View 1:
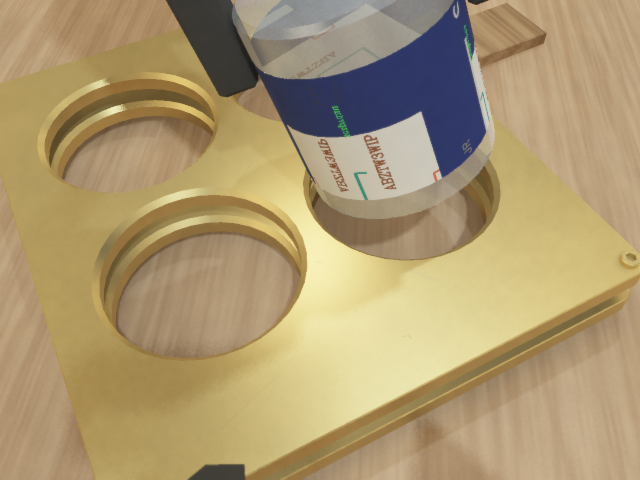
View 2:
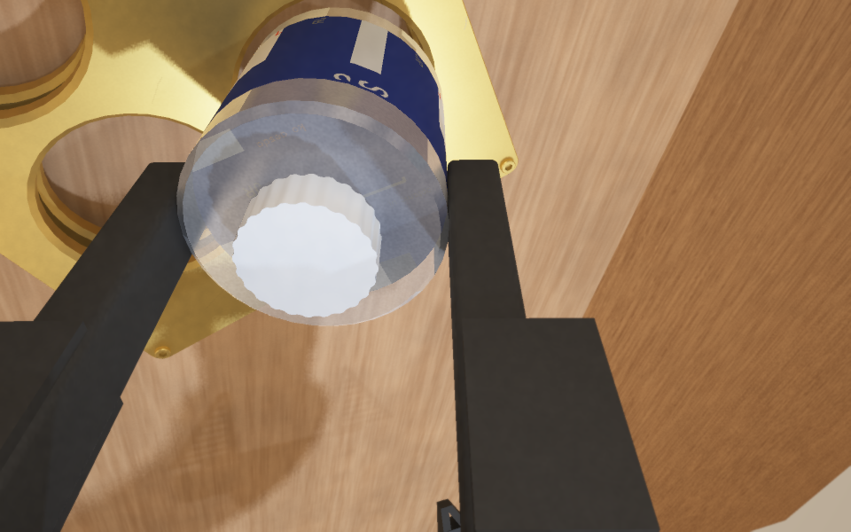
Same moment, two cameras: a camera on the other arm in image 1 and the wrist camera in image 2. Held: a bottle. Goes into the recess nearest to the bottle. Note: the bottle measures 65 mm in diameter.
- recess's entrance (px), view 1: (400, 182)
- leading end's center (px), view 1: (402, 155)
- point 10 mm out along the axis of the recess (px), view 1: (402, 162)
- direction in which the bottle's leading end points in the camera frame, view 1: [0.35, 0.66, 0.67]
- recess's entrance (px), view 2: (338, 96)
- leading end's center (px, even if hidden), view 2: (345, 108)
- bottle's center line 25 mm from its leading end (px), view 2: (336, 142)
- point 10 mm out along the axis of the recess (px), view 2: (345, 110)
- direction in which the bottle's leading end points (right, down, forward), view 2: [0.00, -0.62, 0.79]
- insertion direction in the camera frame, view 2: [-0.31, -0.67, 0.67]
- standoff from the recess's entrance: 12 mm
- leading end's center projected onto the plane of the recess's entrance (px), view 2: (337, 91)
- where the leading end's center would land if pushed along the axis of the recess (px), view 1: (399, 178)

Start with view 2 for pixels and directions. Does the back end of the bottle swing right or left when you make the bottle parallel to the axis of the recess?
right

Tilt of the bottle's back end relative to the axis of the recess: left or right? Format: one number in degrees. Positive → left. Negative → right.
+16

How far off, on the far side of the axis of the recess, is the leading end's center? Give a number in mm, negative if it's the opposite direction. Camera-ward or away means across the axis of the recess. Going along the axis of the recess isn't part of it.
-2

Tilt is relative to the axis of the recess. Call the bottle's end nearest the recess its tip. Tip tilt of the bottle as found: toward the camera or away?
As found, the tip is tilted 12° away from the camera.

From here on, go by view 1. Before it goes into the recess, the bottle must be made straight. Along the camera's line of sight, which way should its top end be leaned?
Toward the camera

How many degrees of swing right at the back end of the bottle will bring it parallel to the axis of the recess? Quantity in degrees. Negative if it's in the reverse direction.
+19
